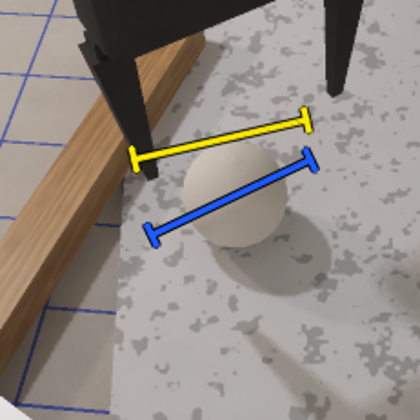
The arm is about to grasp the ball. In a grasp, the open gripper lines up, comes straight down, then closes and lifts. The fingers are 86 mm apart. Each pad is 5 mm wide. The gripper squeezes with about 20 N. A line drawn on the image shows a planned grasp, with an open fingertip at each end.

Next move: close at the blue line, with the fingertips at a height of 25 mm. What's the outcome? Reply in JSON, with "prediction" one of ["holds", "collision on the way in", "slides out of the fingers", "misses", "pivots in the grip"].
{"prediction": "holds"}
